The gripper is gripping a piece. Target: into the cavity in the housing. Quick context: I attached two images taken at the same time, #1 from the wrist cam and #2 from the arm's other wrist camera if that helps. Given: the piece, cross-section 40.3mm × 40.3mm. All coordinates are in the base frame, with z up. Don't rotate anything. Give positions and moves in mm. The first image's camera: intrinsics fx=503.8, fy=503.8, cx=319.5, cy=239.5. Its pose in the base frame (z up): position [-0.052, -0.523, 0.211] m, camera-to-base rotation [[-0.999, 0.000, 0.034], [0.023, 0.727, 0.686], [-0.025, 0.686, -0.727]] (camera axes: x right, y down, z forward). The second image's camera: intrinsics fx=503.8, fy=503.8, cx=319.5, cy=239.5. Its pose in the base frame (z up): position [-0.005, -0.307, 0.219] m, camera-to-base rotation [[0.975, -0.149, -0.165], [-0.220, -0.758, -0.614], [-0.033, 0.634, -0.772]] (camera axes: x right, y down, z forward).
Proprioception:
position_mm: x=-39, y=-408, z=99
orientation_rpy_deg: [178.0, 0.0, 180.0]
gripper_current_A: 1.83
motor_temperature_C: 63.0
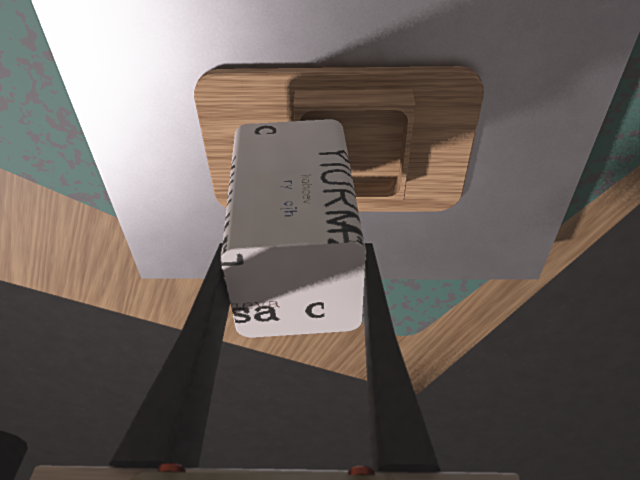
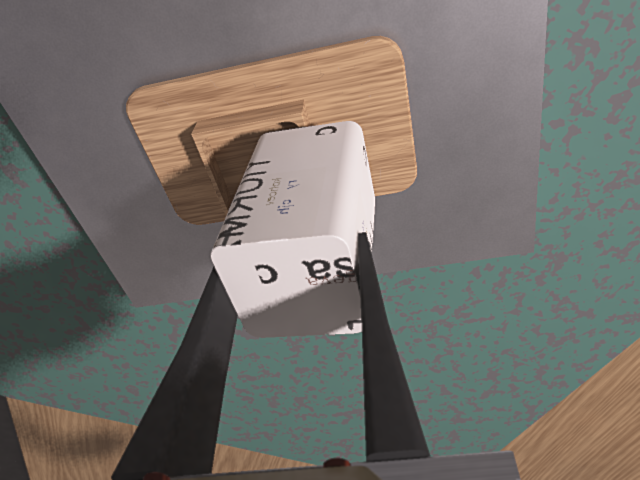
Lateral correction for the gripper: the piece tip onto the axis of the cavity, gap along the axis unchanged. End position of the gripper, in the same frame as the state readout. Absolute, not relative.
x=-63, y=-408, z=99
